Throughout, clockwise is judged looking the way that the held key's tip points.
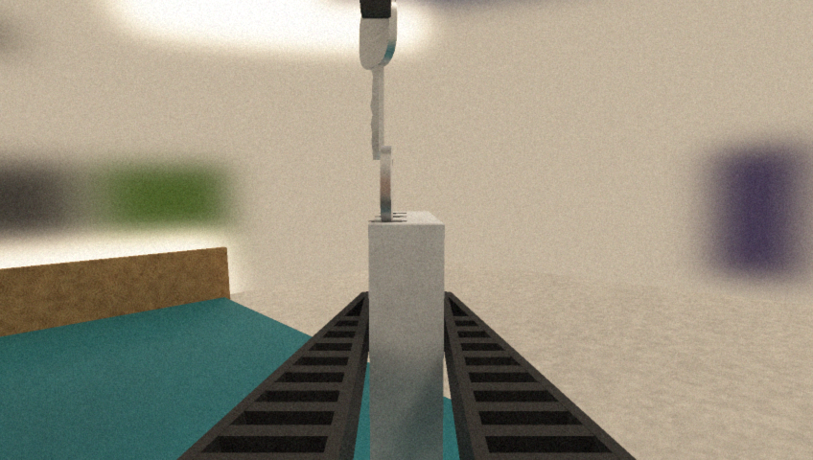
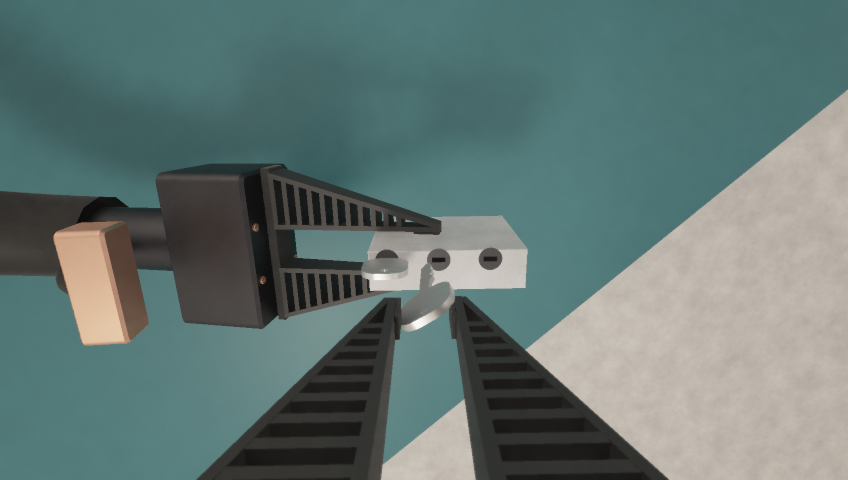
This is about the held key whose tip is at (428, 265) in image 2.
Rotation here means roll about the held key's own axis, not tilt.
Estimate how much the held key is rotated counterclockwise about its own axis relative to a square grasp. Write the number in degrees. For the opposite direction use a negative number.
31
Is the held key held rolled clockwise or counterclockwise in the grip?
Counterclockwise
